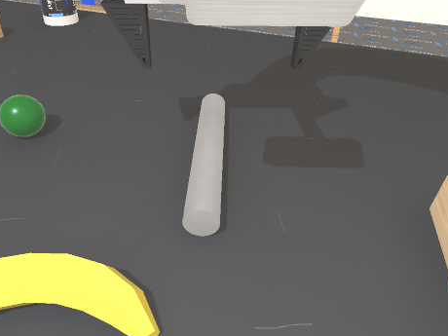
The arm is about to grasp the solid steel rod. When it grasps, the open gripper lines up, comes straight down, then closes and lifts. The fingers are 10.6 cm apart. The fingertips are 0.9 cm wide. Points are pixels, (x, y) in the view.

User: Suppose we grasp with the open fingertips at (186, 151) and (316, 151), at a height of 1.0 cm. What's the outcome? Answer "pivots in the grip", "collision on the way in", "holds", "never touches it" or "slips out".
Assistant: holds
